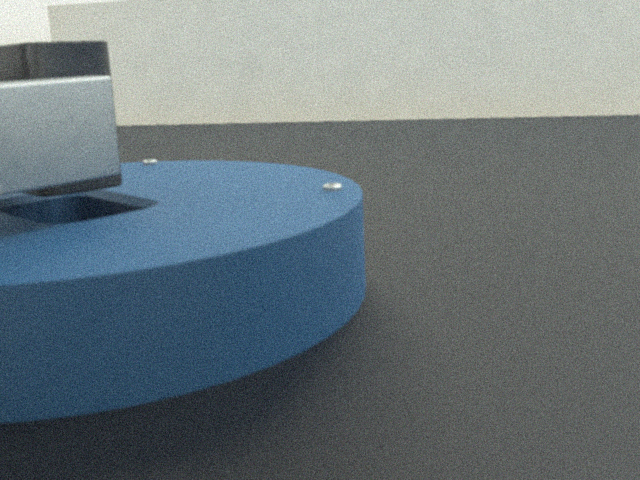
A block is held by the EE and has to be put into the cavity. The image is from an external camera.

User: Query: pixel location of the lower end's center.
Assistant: (53, 185)

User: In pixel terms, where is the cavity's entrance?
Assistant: (69, 203)

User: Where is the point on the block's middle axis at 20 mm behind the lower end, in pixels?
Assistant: (43, 107)

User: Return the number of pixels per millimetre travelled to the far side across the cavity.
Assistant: 0.7

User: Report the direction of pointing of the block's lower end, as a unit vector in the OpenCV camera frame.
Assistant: [0.05, 0.97, 0.22]

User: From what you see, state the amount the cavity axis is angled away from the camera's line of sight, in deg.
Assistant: 80

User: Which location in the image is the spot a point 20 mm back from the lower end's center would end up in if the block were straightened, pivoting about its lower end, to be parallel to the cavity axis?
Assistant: (43, 107)

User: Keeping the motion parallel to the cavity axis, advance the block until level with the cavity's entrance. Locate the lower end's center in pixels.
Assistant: (56, 205)

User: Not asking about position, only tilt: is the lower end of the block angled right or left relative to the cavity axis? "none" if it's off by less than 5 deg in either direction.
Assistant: none

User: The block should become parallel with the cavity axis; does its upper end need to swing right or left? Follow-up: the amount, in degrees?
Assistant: 0 deg

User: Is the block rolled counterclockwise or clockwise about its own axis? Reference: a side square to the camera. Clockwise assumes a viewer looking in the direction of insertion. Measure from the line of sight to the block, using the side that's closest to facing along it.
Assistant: counterclockwise

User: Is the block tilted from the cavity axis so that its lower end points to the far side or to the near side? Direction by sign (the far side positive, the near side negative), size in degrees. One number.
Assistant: -1

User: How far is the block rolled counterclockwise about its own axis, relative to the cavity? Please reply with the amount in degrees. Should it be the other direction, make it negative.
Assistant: -1
